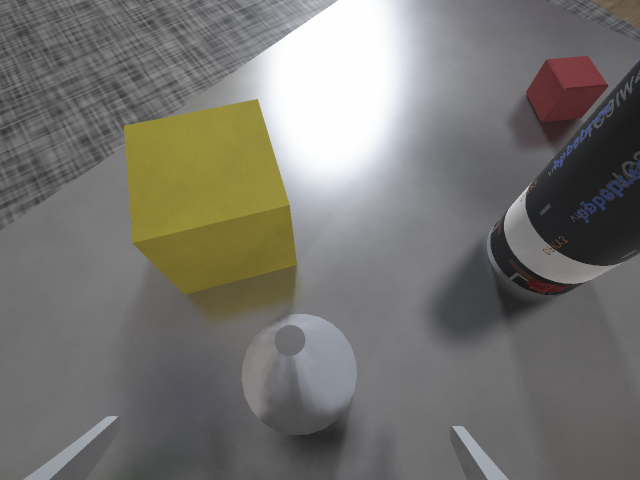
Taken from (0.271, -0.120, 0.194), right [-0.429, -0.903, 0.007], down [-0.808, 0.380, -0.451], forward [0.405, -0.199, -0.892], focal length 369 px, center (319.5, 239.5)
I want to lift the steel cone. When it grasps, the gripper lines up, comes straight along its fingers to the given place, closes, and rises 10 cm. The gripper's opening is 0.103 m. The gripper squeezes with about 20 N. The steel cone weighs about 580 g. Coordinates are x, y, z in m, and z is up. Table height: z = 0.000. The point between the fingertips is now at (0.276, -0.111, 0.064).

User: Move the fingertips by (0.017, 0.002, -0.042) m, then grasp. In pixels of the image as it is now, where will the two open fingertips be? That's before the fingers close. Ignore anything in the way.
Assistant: (153, 386) and (391, 393)

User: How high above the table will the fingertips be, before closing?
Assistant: 0.022 m

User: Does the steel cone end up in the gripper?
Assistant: No.
